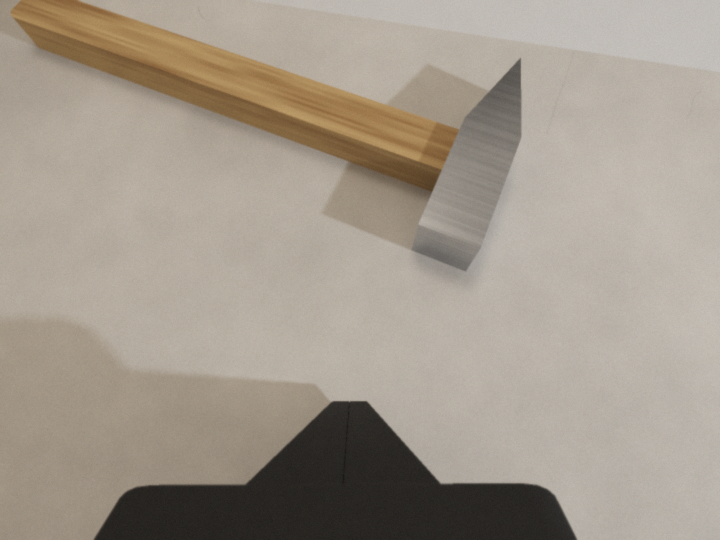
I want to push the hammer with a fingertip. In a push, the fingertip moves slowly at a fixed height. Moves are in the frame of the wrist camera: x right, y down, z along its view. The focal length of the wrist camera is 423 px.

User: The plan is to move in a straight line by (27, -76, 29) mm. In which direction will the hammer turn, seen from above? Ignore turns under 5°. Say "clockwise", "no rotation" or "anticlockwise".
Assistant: no rotation
